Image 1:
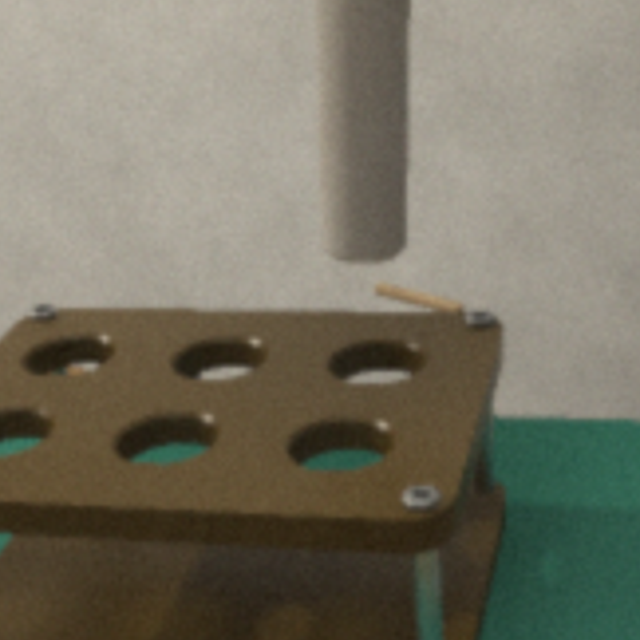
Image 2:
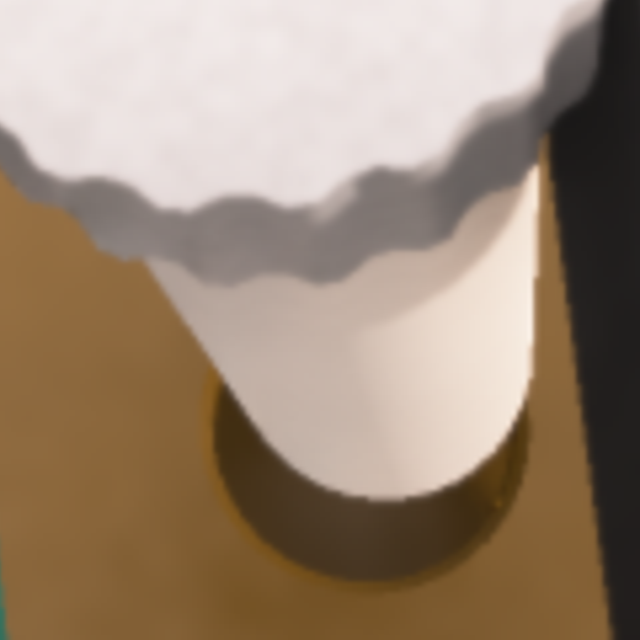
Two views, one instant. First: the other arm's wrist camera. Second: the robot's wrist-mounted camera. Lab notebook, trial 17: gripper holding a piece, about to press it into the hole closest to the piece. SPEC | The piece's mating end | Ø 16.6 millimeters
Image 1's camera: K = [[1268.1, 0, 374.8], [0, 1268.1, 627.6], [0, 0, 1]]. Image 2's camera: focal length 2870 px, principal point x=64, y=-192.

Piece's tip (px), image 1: x=364, y=248
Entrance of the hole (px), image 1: x=377, y=360
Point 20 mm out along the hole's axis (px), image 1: x=369, y=268
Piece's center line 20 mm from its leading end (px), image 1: x=363, y=144
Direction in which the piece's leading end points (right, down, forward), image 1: [0.00, 0.78, 0.63]
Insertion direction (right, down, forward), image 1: [0.07, 0.79, 0.60]
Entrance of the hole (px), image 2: x=363, y=423
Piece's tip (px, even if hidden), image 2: x=382, y=350
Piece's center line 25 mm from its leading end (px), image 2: x=360, y=273
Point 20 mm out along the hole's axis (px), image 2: x=374, y=382
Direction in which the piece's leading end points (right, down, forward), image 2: [0.15, 0.33, 0.93]
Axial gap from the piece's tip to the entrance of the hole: 24.6 mm
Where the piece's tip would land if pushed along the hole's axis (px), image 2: x=368, y=405
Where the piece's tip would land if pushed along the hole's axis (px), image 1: x=373, y=363
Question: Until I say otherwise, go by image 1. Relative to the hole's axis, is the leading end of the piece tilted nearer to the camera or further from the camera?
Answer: Further
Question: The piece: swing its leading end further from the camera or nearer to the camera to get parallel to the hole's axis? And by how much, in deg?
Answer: Nearer, 1.8 degrees
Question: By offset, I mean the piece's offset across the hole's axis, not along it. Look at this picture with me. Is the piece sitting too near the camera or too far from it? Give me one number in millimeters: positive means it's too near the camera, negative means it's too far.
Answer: +1.0 mm
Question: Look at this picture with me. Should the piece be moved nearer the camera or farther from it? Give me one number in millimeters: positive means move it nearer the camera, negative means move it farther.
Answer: -1.0 mm
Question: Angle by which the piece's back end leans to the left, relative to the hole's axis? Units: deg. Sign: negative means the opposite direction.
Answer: -4.1
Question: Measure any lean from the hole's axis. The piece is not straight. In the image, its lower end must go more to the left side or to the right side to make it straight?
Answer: right
